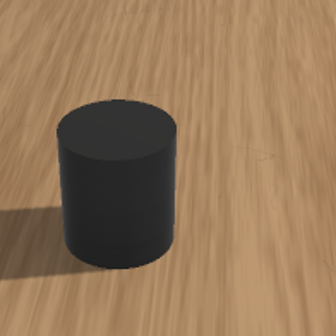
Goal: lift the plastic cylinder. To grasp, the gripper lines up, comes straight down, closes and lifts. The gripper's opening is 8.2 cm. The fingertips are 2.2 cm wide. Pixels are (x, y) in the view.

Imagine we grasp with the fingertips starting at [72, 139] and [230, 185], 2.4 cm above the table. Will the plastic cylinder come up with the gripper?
No
